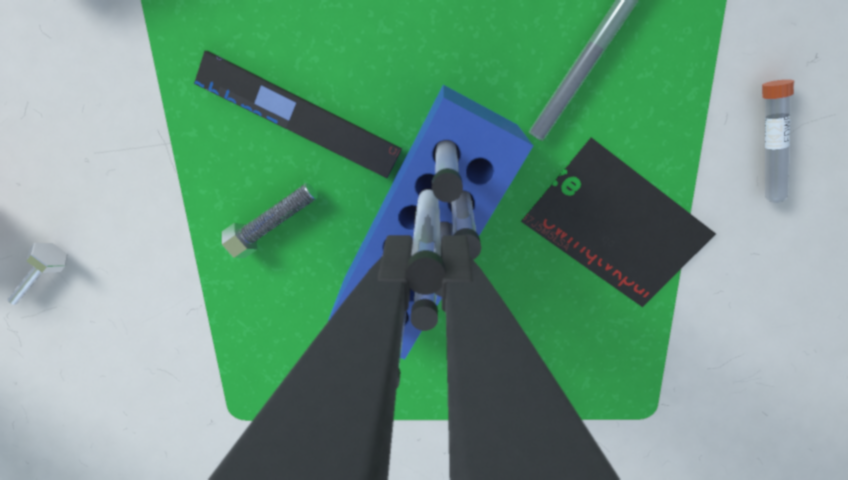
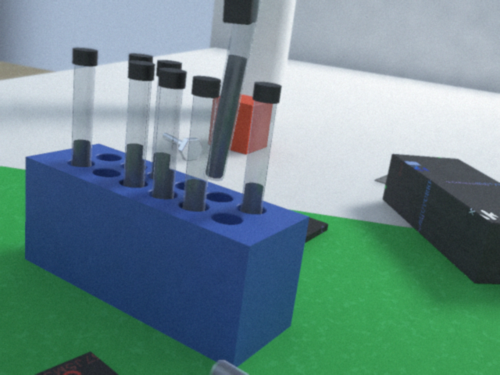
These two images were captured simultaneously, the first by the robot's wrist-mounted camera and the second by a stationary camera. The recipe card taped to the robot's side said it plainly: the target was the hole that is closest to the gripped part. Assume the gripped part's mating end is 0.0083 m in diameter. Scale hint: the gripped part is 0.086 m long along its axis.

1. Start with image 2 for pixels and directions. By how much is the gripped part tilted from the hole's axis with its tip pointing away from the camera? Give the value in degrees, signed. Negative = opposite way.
2
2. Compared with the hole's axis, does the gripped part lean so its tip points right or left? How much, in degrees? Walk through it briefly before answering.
Tip at (213, 177)
50 mm back along its center line: (239, 49)
If it were straight, that would be at (227, 47)
The difference has a component of 11.5 px right
At about 2.76 px/mm, that's 11.5 / 2.76 = 4.2 mm
Its rear end leans asin(4.2 / 50) = 5° that way, so its tip points left
Answer: 5 deg left
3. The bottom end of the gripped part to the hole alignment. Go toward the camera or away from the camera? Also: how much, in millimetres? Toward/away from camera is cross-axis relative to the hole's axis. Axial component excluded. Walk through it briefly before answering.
Image 2: tip at (213, 177), hole at (218, 196)
Image 1: tip at (428, 199), hole at (428, 186)
Let g be the gap along the axis, d the offset away from image 2's camera, and s the offset to the right in image 2
s ≈ -3.0 mm
In image 2 it looks 7.3 mm out along the axis: 0.94 g + 0.34 d = 7.3
In image 1 it looks 0.3 mm across the axis (right is positive): -0.98 d - 0.21 s = 0.3
Solving: g = 7.6 mm, d = 0.3 mm
Answer: 0.3 mm toward
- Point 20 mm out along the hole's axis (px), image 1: (427, 201)
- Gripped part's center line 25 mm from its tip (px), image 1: (427, 215)
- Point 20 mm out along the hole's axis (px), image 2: (224, 148)
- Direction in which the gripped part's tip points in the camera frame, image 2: [-0.21, 0.92, 0.34]
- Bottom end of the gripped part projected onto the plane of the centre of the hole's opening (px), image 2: (211, 195)
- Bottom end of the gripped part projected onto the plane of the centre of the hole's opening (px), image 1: (428, 193)
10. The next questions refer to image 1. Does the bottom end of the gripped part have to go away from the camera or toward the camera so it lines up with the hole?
Toward
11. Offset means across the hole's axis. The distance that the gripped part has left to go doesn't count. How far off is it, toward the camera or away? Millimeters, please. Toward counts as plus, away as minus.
-3.0 mm
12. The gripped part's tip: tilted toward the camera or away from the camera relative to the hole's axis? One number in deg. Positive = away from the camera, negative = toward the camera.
5
